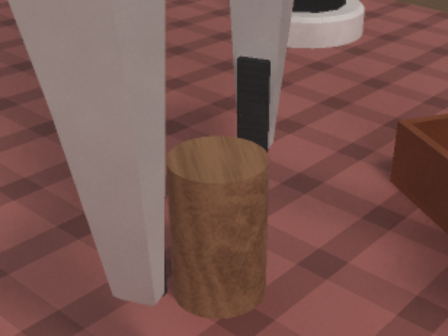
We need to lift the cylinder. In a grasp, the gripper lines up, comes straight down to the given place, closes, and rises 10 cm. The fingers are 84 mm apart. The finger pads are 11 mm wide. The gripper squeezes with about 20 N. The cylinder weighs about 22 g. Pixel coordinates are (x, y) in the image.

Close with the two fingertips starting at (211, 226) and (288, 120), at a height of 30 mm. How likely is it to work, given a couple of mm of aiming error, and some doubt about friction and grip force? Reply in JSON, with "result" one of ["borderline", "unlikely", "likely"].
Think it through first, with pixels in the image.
Way in: a finger hits the cylinder at (224, 179).
Answer: {"result": "unlikely"}
